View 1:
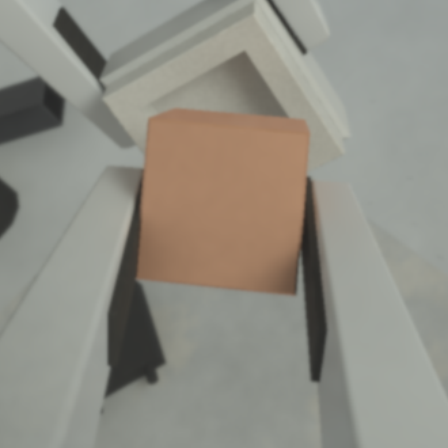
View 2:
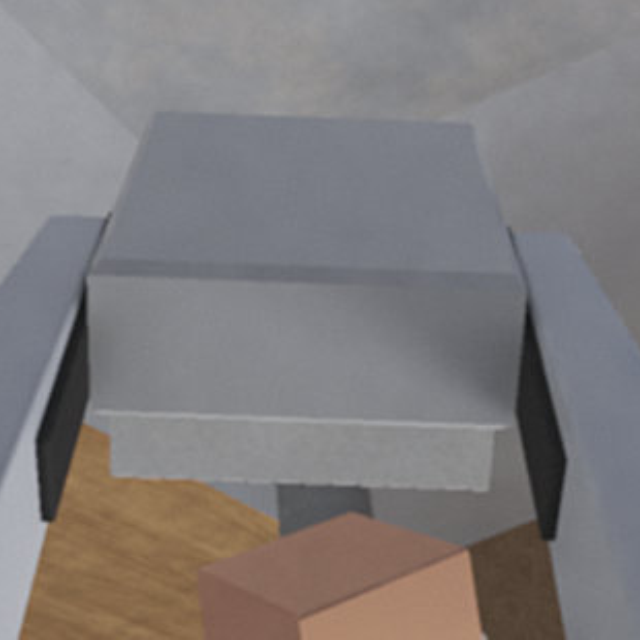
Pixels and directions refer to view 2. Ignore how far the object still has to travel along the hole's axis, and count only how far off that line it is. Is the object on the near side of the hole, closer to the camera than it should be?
Yes

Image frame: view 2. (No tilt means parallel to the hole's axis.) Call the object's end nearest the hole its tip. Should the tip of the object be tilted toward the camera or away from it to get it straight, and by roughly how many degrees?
Toward the camera, 22°

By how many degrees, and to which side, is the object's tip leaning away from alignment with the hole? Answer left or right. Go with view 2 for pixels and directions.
11 degrees, left

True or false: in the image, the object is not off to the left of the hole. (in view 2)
True

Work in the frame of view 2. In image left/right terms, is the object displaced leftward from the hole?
No

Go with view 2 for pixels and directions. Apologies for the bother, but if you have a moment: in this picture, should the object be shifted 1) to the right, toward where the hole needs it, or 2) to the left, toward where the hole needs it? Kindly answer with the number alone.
2
